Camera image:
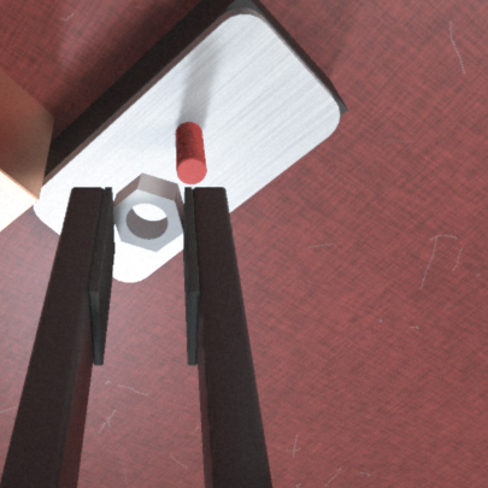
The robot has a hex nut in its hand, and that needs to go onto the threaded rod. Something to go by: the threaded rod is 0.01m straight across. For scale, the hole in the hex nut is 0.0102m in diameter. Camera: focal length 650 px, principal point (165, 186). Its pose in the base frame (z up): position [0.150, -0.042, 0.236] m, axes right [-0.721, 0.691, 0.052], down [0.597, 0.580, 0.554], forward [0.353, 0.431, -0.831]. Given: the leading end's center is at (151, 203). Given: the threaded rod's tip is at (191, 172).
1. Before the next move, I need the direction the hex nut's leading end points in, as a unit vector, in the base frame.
[-0.09, 0.16, -0.98]
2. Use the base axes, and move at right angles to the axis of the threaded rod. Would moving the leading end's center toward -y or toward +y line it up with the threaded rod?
+y
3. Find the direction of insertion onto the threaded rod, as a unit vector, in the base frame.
[0.00, 0.08, -1.00]
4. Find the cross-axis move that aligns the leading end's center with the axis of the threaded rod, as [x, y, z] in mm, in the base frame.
[1.3, 18.3, 1.4]
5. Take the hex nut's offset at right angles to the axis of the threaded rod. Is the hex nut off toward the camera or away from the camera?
toward the camera
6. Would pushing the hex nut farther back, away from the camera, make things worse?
No
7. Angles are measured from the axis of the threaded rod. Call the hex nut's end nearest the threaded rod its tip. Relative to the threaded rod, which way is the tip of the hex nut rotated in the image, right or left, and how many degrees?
Right, 7 degrees
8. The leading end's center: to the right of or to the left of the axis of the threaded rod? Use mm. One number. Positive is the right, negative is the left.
-11
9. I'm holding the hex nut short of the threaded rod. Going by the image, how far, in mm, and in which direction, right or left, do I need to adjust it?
11 mm, right
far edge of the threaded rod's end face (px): (191, 185)
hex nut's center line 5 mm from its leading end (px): (148, 214)
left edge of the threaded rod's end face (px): (176, 172)
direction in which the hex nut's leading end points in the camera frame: [0.12, -0.51, 0.85]
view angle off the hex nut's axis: 33°
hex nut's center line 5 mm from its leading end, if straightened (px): (151, 214)
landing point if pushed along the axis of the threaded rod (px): (154, 131)
